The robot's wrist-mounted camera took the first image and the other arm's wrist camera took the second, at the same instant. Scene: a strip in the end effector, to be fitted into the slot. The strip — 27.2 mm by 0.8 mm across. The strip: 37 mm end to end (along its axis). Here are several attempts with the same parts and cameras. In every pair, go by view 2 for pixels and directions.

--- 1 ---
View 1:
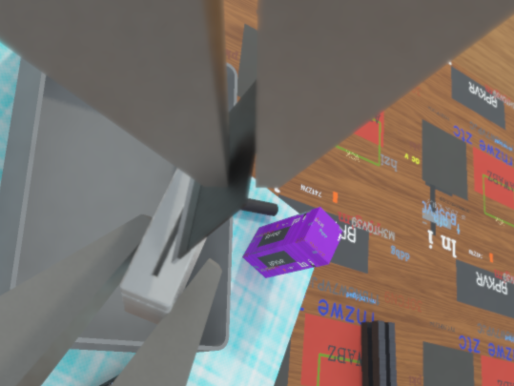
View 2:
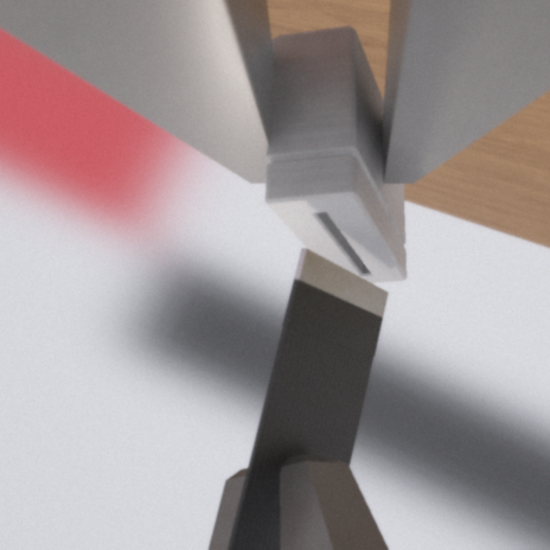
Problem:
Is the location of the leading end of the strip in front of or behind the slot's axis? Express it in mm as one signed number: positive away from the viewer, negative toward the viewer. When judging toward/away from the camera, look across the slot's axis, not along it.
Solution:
2
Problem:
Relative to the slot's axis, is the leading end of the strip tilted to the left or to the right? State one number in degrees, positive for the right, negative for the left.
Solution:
13
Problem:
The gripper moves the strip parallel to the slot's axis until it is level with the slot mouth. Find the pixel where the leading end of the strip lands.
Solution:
x=349, y=252

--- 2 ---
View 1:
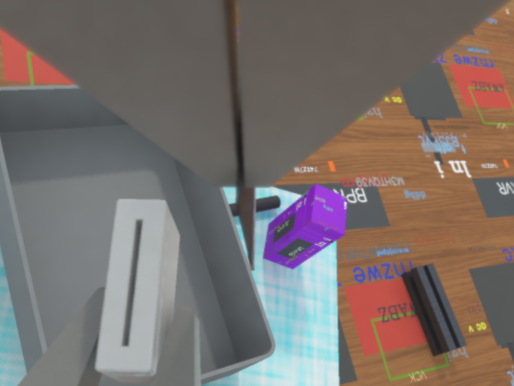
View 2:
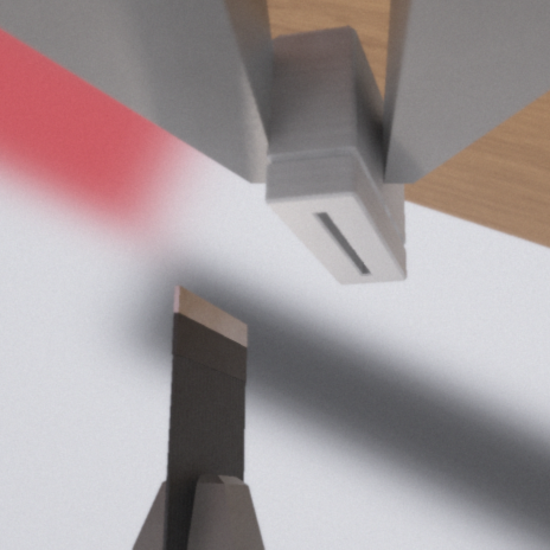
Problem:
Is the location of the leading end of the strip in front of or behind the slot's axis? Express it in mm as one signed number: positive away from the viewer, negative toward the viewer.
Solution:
23
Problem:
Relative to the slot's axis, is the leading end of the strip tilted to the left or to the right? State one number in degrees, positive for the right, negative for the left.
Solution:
-2
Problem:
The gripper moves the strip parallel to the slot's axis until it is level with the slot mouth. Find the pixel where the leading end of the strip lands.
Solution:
x=215, y=288

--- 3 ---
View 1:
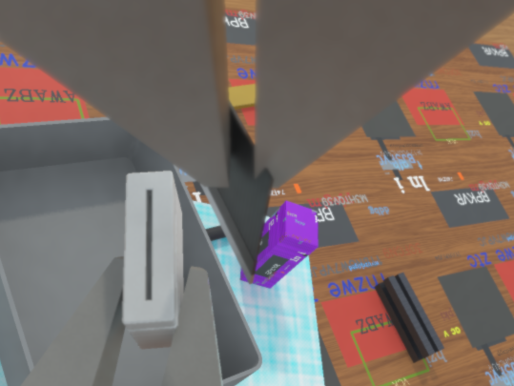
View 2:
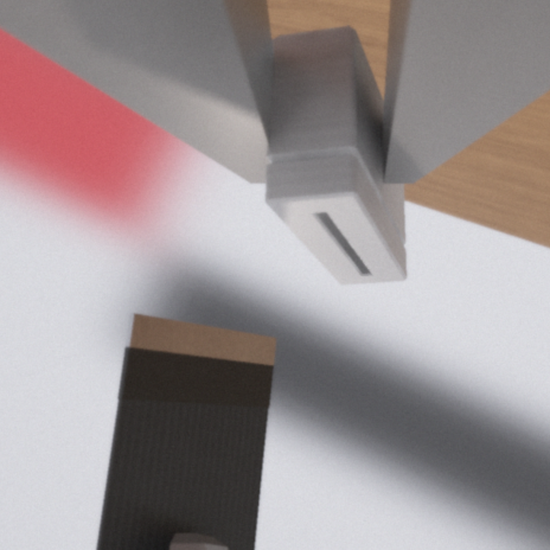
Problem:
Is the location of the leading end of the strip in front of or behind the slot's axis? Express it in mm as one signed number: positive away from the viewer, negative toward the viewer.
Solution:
3
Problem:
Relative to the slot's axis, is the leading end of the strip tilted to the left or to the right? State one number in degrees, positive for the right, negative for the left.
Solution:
4
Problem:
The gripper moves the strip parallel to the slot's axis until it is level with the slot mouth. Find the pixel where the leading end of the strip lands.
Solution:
x=215, y=250

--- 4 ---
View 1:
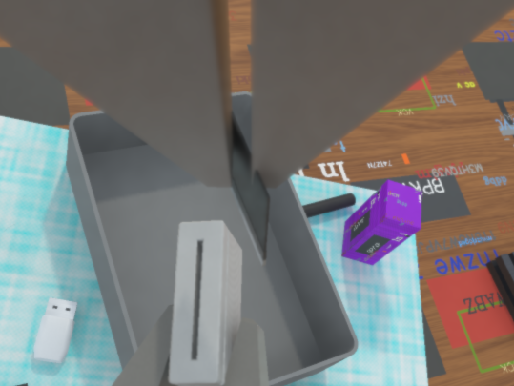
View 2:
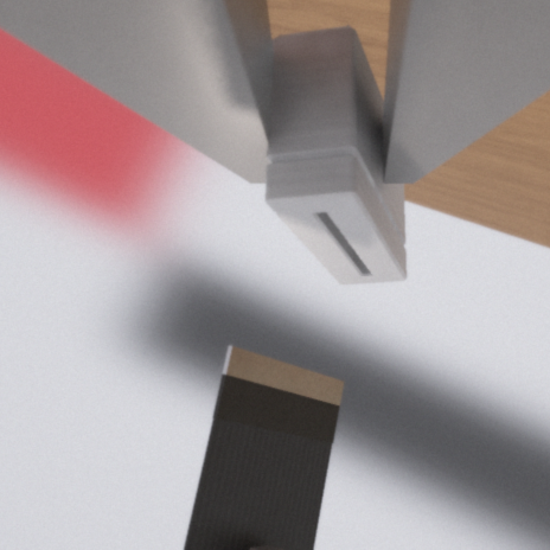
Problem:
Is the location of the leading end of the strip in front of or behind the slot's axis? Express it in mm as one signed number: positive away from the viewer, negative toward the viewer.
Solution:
19
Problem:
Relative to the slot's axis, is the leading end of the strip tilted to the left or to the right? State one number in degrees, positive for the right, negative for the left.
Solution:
10
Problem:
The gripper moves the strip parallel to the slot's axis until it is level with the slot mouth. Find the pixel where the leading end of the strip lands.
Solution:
x=293, y=284
